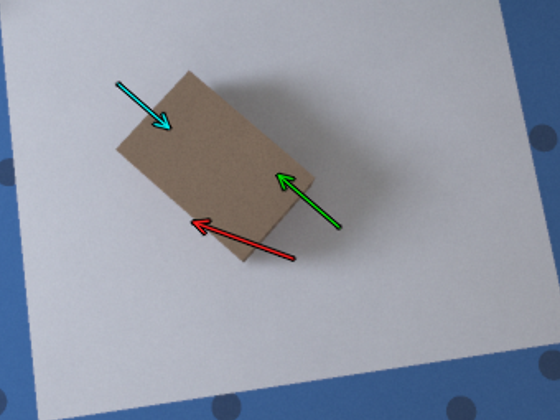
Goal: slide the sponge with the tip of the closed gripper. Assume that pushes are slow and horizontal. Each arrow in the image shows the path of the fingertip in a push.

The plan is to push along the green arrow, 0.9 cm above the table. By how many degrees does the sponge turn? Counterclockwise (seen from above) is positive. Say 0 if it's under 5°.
15
